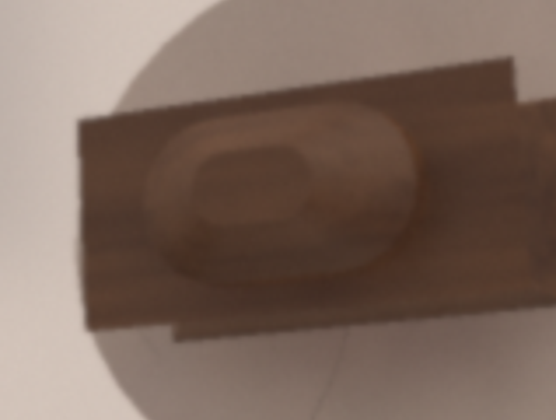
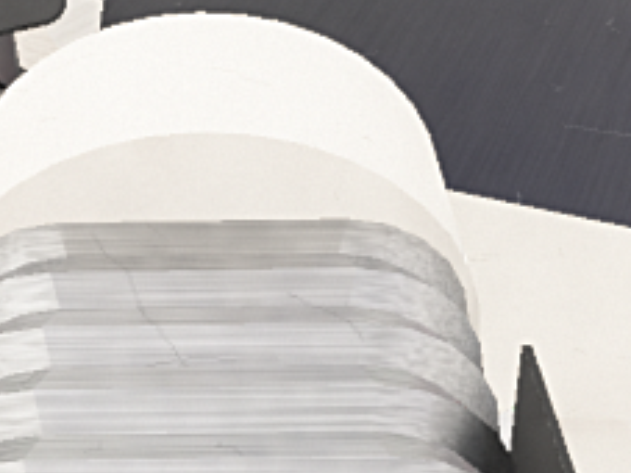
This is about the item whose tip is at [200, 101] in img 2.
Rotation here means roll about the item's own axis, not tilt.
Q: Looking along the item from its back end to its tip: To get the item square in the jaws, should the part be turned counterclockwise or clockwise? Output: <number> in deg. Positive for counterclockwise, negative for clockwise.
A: 0
